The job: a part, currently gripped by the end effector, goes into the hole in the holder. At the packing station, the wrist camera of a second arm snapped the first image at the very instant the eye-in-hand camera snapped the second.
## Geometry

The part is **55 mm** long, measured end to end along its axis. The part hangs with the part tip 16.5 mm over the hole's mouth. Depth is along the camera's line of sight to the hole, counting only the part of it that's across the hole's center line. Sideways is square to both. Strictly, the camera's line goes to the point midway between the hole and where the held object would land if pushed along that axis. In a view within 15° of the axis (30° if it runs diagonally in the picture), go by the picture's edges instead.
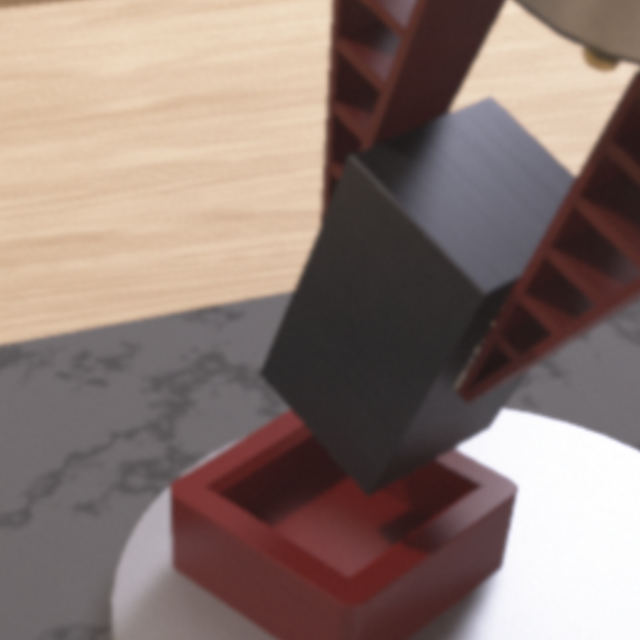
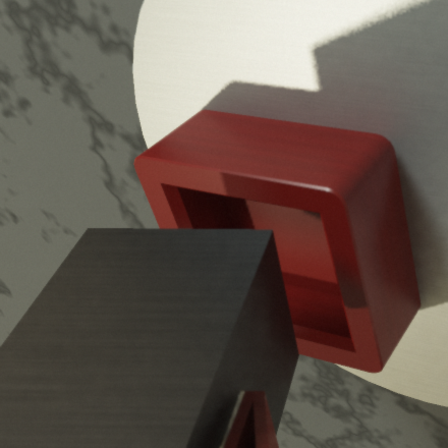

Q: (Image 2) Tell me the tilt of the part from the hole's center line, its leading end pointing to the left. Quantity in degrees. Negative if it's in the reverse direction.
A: 15
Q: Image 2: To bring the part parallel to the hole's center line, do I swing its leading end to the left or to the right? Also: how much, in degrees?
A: right, 15 degrees
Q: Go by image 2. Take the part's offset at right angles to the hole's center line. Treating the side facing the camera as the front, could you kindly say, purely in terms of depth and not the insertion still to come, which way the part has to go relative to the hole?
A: Toward the back
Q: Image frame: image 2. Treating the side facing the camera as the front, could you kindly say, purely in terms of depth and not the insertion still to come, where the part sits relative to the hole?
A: In front of it
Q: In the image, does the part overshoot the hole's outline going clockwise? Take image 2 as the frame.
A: Yes.
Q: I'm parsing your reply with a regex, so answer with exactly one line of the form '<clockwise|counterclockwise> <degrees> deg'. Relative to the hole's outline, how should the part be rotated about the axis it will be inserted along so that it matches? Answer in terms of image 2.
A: counterclockwise 4 deg
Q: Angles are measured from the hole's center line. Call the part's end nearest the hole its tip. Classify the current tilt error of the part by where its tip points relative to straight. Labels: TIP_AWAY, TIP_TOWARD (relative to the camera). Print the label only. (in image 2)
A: TIP_AWAY
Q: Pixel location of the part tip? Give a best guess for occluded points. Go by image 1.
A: [374, 402]
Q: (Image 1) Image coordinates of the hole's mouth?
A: [342, 486]
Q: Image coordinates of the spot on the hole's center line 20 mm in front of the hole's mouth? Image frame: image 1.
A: [349, 405]
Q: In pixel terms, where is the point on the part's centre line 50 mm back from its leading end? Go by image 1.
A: [476, 212]
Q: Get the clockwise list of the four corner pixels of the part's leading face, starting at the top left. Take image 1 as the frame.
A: [258, 374], [381, 314], [489, 430], [367, 498]
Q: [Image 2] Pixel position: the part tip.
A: [201, 294]
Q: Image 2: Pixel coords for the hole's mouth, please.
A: [261, 270]
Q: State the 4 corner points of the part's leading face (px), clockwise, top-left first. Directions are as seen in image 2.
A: [88, 226], [273, 228], [299, 354], [138, 352]
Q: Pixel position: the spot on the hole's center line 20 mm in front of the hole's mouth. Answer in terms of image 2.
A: [201, 335]
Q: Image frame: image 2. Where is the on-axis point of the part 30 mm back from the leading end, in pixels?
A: [139, 425]
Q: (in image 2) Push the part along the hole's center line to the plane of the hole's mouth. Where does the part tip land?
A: [251, 242]
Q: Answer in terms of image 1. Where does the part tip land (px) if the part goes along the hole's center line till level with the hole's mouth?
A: [367, 468]
